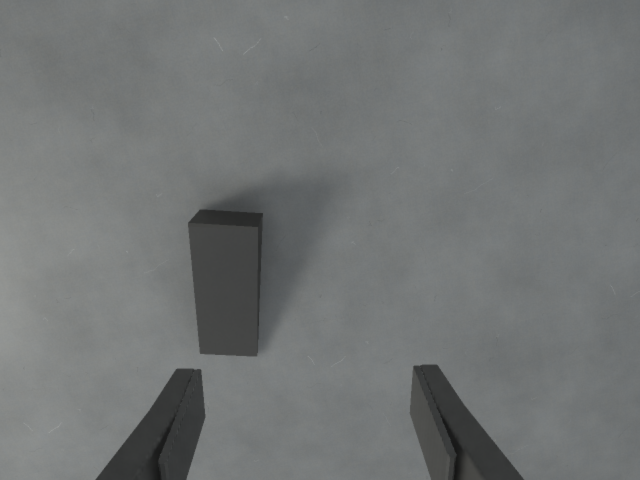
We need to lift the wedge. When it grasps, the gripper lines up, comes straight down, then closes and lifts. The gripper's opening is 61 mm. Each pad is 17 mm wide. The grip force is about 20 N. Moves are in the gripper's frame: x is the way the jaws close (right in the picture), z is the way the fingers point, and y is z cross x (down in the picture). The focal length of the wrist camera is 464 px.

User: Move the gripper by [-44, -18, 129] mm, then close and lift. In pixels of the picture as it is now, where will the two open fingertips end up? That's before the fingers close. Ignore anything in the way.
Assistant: [169, 218] and [281, 218]

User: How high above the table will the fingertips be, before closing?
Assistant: 17 mm

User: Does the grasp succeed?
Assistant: Yes.

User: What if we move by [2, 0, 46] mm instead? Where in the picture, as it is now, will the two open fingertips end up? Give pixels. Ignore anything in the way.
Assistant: [233, 319] and [390, 317]

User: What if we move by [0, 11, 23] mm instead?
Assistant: [219, 377] and [394, 374]

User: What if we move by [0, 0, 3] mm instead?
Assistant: [205, 387] and [409, 383]

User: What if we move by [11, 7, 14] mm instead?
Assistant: [249, 383] and [434, 380]

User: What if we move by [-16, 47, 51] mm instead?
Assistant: [200, 411] and [342, 408]

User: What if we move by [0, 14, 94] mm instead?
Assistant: [245, 298] and [368, 297]

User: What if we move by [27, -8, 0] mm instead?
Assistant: [295, 367] and [504, 364]

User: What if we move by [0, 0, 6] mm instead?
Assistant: [208, 380] and [406, 376]
